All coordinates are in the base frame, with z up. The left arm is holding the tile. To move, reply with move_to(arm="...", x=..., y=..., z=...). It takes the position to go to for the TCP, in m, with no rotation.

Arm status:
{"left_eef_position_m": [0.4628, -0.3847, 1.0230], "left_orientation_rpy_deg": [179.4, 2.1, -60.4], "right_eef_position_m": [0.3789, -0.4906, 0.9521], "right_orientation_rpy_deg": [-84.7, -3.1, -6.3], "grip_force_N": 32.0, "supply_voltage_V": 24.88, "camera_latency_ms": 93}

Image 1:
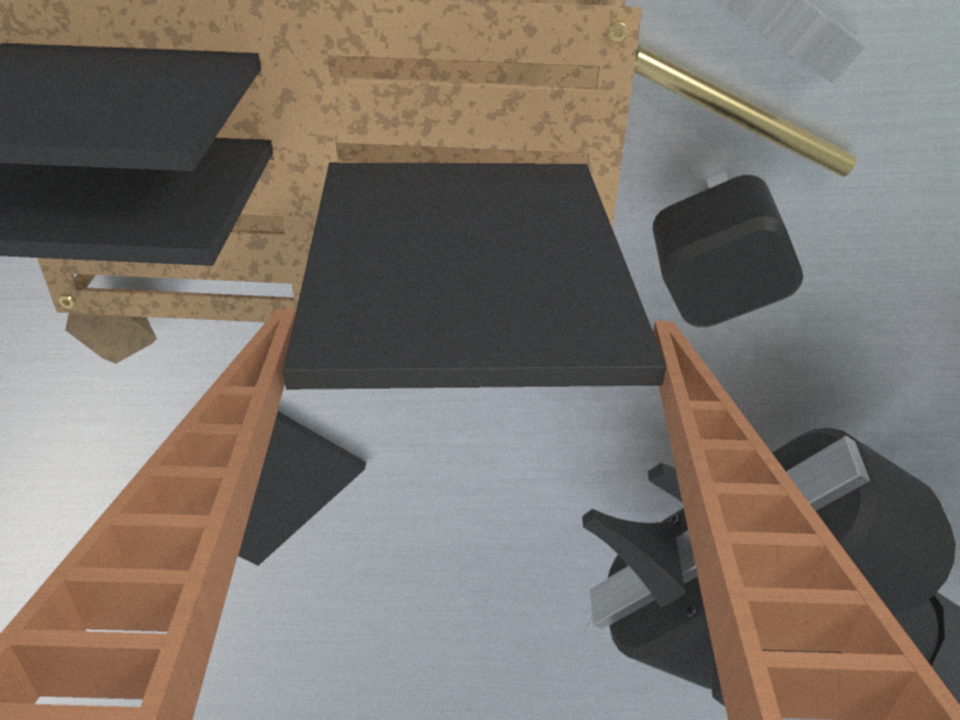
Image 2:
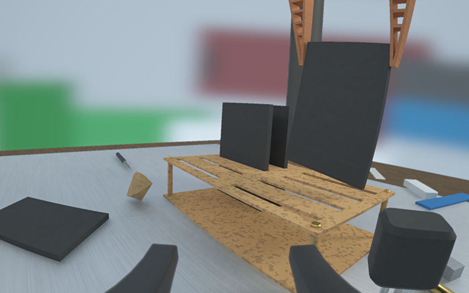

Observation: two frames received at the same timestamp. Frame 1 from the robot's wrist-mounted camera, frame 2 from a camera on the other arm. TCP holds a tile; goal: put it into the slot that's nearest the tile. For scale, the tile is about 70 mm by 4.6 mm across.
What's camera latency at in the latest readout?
93 ms

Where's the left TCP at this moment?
[0.4628, -0.3847, 1.0230]

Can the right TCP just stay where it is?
move_to(arm="right", x=0.3789, y=-0.4906, z=0.9521)
